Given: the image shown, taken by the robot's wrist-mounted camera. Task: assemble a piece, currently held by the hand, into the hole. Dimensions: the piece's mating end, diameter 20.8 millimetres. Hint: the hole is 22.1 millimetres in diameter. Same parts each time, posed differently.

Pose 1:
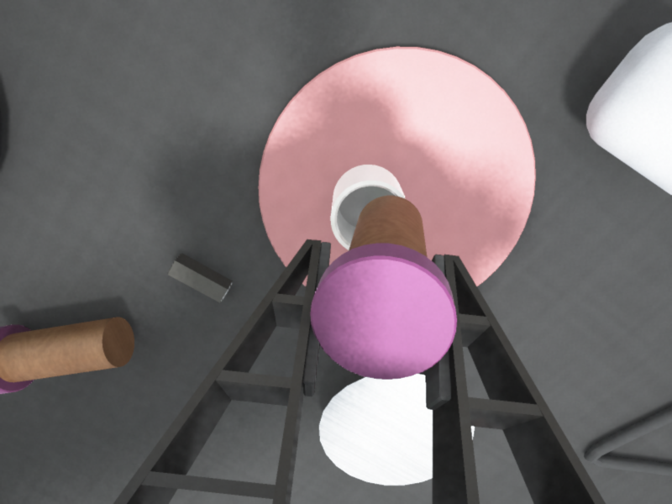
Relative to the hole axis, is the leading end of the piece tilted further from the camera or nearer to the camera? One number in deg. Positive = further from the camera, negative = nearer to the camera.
2

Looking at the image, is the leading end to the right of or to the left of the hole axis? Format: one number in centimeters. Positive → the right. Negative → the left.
0.56
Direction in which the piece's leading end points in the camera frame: [0.15, -0.40, 0.91]

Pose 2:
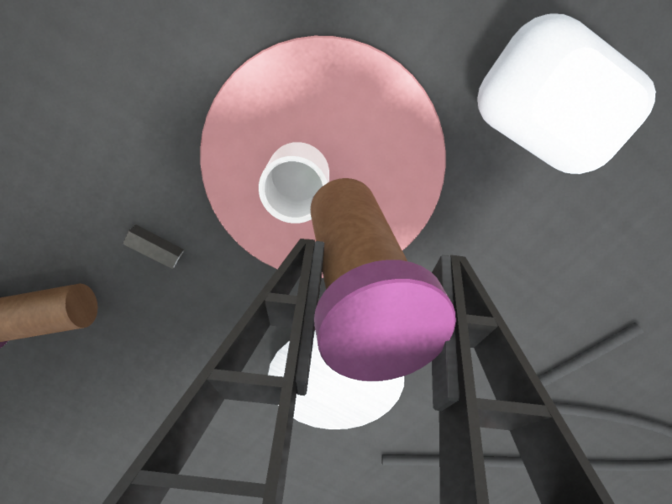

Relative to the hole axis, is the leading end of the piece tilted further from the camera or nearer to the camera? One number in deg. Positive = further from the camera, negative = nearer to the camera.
-6

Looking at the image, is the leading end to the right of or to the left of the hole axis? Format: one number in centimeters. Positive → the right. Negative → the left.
1.75
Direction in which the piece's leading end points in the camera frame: [-0.15, -0.55, 0.82]

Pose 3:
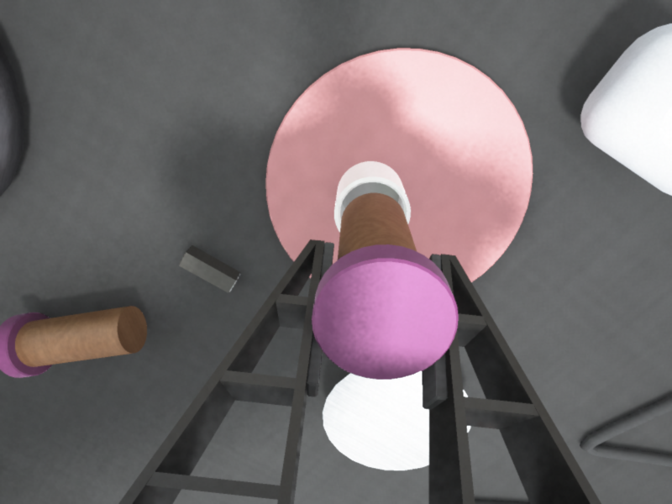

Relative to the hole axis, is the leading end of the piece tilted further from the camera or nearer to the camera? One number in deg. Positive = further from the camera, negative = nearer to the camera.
0

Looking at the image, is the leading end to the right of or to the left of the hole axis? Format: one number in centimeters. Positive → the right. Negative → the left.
0.00
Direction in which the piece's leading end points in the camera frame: [0.04, -0.42, 0.91]
